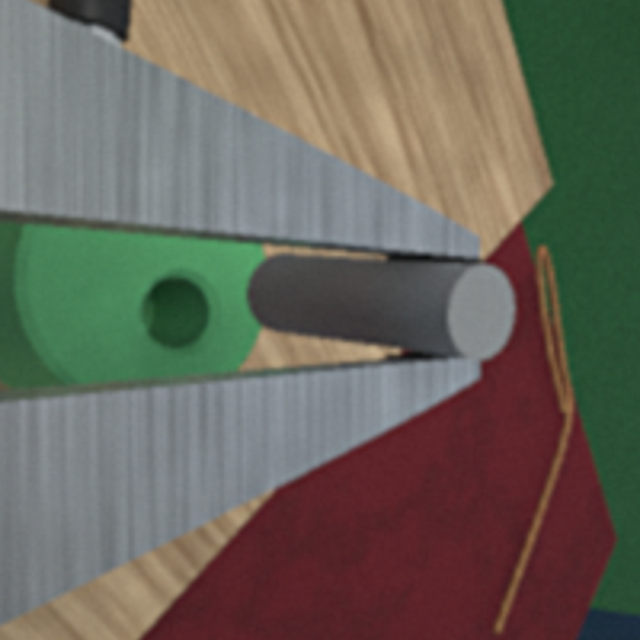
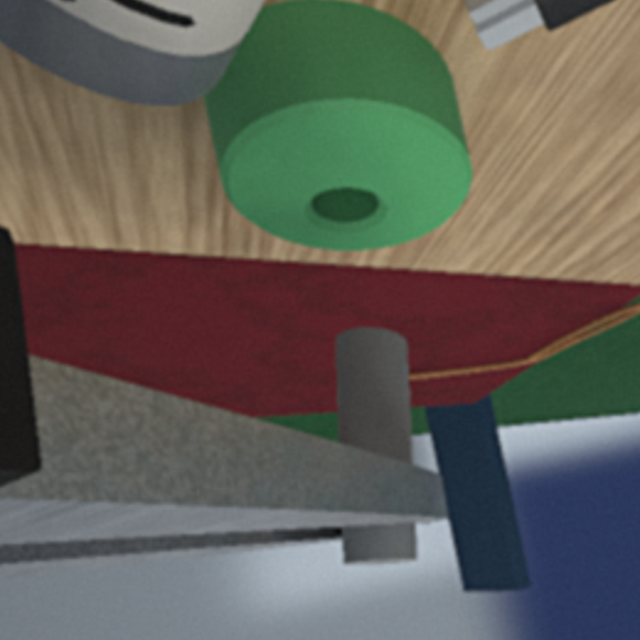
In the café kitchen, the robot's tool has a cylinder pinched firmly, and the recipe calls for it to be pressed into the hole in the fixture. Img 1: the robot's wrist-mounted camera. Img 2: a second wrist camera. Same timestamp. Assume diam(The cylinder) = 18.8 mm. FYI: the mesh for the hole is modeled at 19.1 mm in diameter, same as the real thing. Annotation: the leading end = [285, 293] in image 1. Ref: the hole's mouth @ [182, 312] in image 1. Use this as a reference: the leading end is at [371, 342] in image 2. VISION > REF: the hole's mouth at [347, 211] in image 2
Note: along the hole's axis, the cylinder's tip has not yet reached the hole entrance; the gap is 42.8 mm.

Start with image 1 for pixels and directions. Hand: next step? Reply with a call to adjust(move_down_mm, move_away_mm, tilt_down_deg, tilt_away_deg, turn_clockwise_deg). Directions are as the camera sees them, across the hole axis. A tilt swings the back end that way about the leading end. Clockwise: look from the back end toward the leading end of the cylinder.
adjust(4.9, 7.9, -4, 9, 0)
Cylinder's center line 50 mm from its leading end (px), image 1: [442, 308]
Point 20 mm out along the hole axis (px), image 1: [240, 313]
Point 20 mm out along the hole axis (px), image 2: [361, 277]
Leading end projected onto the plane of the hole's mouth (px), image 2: [340, 192]
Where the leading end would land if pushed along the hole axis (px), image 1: [153, 293]
